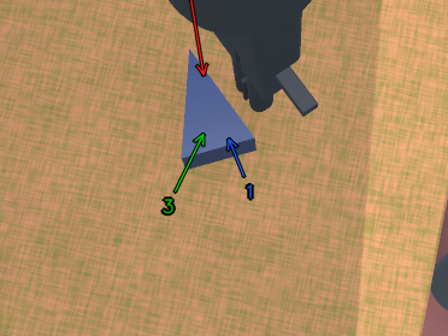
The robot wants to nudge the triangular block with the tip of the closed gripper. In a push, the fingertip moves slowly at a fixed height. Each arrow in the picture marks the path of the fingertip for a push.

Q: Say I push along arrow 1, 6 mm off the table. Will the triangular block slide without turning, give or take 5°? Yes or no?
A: No
